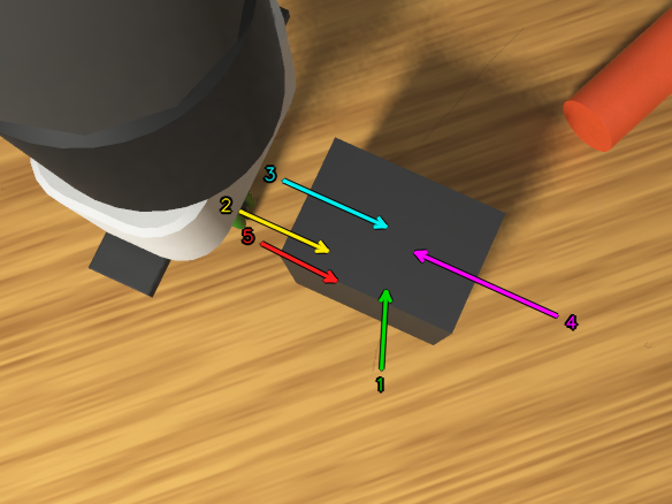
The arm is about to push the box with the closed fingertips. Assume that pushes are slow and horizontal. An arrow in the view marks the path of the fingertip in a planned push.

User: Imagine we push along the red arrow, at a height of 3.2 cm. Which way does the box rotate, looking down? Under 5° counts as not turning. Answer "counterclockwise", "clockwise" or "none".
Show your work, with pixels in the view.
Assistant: The push goes from (262, 243) to (335, 280).
In the view, it goes mostly right.
The center of mass is at (389, 252).
The push's line passes below the center of mass.
Pushing right, below the center of mass, turns it counterclockwise.
Answer: counterclockwise
